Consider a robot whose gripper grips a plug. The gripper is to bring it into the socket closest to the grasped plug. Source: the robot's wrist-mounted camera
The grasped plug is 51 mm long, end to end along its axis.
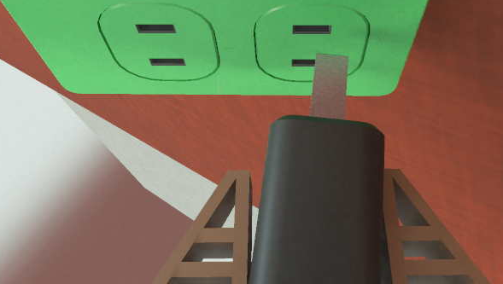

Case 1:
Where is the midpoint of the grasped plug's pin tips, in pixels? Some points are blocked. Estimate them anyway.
(329,70)
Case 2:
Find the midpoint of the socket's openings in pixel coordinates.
(310,47)
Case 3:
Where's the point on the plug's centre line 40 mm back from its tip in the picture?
(312,275)
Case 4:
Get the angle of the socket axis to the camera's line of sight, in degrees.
56°
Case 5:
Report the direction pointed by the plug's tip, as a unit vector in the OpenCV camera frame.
[0.12, -0.89, 0.45]
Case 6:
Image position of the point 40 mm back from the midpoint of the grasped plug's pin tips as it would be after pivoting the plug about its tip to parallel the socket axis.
(338,275)
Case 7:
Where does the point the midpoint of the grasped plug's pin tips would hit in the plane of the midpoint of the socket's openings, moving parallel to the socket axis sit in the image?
(328,42)
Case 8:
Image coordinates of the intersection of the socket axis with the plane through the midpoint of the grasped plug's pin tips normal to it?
(311,74)
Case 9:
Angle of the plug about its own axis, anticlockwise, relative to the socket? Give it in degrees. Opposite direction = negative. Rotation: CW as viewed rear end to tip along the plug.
0
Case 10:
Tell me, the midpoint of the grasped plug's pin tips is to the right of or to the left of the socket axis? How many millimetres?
Right, 4 mm
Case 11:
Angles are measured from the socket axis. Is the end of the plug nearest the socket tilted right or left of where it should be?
right
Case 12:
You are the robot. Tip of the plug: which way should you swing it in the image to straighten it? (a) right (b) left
b
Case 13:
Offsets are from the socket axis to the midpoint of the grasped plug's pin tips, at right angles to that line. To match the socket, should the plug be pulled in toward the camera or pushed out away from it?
Pushed out
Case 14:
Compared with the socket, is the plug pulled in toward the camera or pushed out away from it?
Pulled in
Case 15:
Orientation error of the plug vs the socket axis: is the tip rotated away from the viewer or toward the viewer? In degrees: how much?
Toward, 3°
